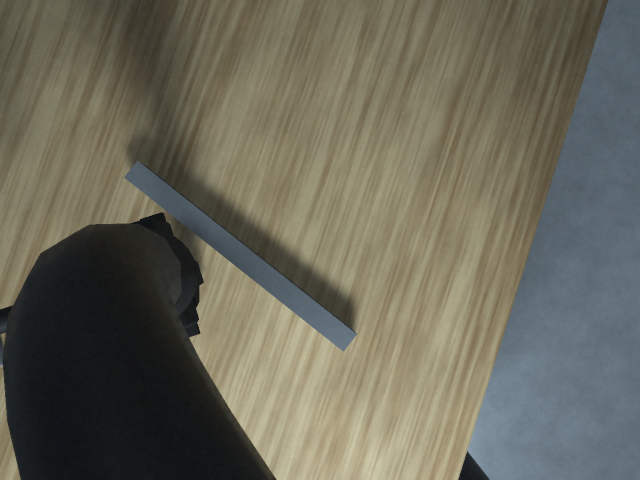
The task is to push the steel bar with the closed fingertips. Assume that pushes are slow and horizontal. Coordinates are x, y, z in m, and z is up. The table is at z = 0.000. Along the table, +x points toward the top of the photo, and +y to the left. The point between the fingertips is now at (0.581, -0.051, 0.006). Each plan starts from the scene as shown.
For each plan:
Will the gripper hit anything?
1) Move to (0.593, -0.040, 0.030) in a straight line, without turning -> No
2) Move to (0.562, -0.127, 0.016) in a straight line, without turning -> Yes
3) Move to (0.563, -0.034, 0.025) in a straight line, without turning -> No
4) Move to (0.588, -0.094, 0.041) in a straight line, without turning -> No
